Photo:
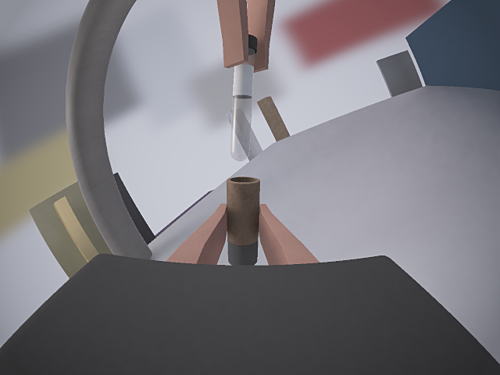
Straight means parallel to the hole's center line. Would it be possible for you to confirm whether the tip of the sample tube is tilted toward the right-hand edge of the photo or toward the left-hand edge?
It is tilted toward the left-hand edge.
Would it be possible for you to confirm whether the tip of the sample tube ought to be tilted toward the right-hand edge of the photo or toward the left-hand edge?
It ought to be tilted toward the right-hand edge.
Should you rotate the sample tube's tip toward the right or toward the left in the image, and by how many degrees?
Toward the right, 2°
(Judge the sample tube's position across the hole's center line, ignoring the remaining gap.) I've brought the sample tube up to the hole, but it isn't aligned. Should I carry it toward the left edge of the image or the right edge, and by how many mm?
The right edge, 2.8 mm
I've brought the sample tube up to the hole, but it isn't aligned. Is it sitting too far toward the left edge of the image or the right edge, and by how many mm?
The left edge, 2.8 mm
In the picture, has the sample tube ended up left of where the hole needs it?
Yes
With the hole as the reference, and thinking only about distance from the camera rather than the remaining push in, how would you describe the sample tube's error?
Further from the camera than the target
